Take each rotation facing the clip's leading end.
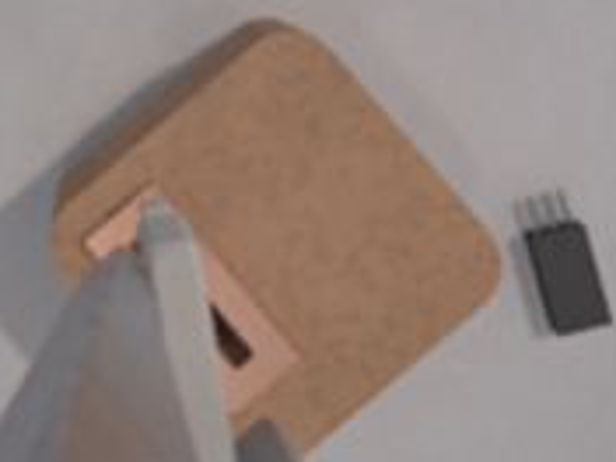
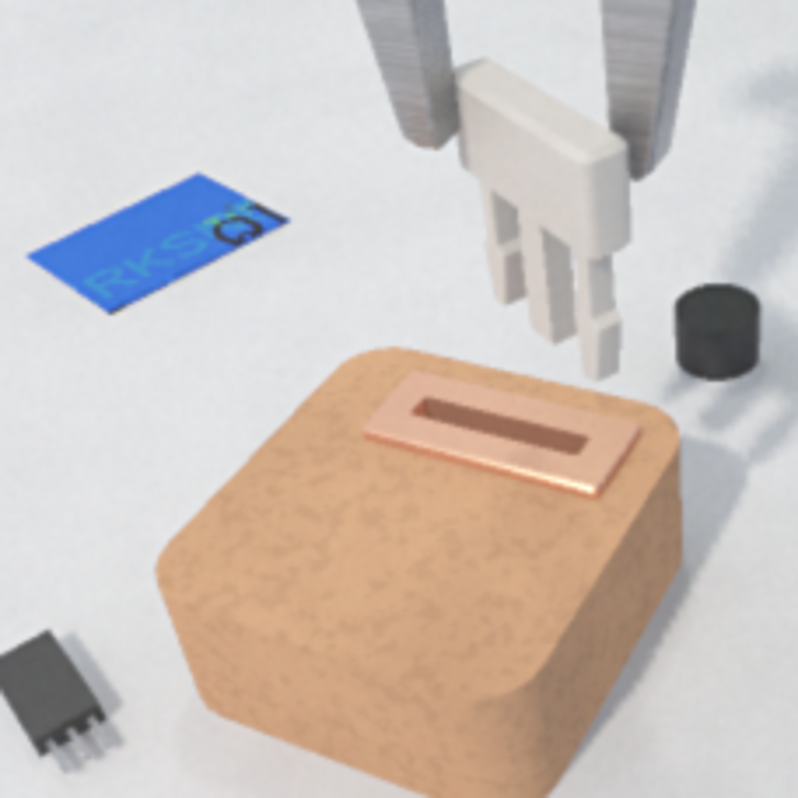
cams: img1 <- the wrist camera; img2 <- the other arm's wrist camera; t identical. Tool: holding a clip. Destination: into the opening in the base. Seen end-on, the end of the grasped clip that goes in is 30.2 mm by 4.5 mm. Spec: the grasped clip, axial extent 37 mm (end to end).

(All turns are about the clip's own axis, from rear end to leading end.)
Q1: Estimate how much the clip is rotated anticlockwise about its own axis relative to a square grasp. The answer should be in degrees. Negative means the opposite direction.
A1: 31
